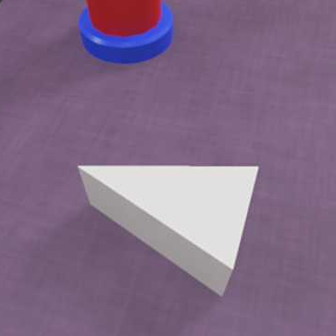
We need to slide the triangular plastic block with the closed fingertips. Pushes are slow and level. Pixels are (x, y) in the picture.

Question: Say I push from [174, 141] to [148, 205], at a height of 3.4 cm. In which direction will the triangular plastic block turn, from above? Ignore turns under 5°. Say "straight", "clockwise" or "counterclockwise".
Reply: counterclockwise
